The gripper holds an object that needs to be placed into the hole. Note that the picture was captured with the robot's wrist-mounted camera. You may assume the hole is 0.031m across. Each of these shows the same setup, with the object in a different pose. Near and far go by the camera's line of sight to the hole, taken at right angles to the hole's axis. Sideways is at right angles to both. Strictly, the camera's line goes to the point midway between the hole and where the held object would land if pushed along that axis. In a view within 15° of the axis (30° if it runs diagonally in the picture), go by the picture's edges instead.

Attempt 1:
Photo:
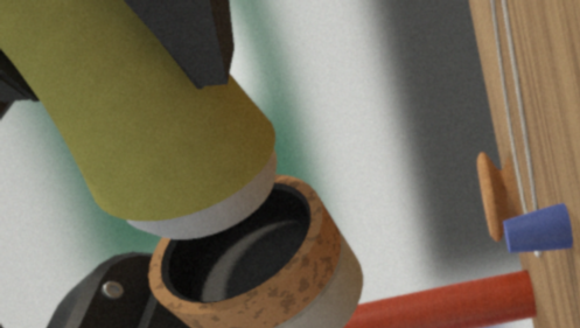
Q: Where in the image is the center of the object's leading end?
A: (207, 189)

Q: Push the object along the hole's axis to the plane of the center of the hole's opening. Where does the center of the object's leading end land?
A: (231, 217)

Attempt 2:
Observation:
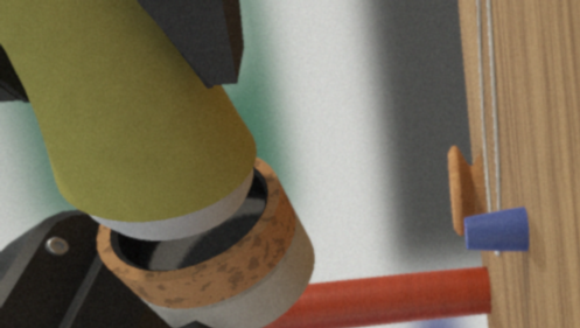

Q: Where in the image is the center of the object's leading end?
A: (176, 190)

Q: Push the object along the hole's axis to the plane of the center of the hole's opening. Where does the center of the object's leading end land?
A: (191, 209)

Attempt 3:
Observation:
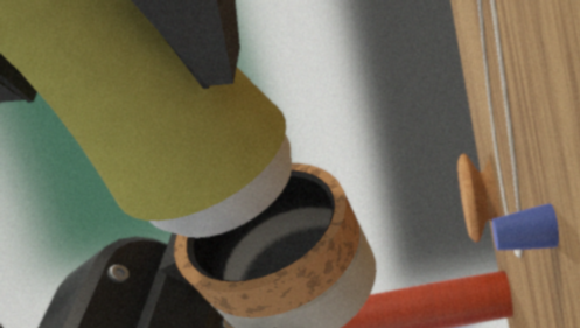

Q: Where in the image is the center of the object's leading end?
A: (228, 185)

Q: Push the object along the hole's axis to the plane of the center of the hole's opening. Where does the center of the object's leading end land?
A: (252, 219)

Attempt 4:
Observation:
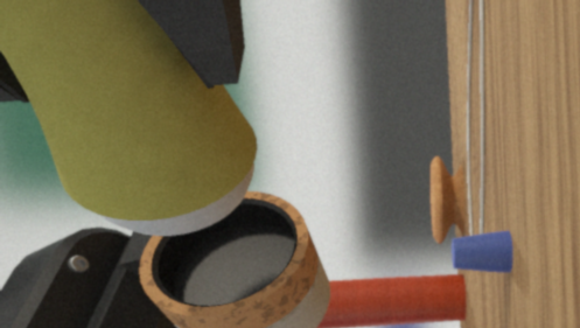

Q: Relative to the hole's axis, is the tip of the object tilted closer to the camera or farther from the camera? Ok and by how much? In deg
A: Farther, 5 deg

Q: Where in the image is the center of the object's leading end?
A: (178, 183)

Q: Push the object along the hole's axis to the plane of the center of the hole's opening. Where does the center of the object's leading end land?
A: (218, 245)

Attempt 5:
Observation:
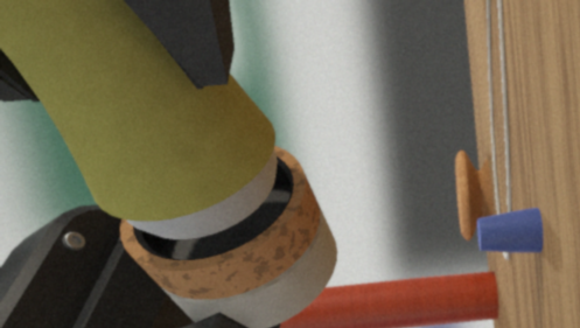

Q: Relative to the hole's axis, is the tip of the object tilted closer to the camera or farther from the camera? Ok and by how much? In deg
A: 0 deg

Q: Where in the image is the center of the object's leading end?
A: (207, 189)

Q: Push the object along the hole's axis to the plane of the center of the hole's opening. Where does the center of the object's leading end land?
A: (215, 199)

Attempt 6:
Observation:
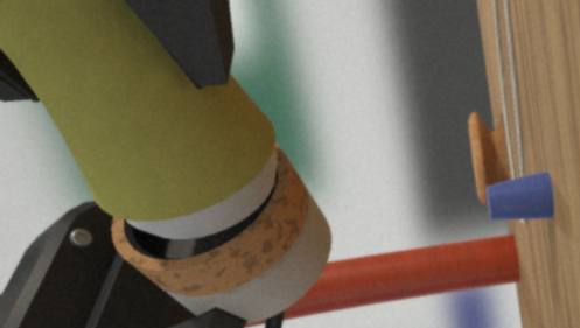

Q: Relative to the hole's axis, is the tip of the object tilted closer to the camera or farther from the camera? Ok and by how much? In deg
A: 0 deg

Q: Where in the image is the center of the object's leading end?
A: (207, 189)

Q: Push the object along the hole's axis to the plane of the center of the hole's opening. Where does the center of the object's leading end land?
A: (212, 194)

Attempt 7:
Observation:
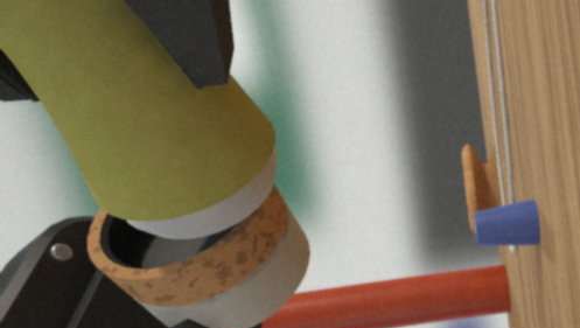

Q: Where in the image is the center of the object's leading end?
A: (207, 189)

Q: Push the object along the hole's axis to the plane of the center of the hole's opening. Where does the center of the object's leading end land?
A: (216, 200)

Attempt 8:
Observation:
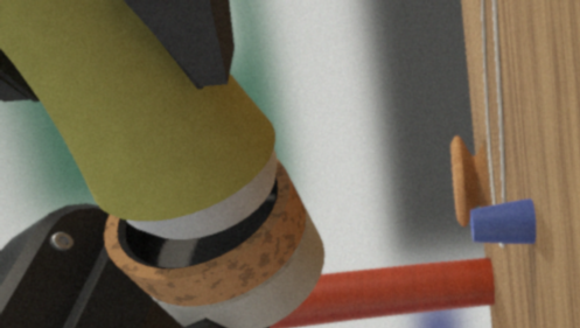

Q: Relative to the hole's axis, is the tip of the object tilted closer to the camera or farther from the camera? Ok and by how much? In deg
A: Closer, 2 deg

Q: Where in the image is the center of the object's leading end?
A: (207, 189)

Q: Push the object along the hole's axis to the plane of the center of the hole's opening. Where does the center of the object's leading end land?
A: (215, 199)
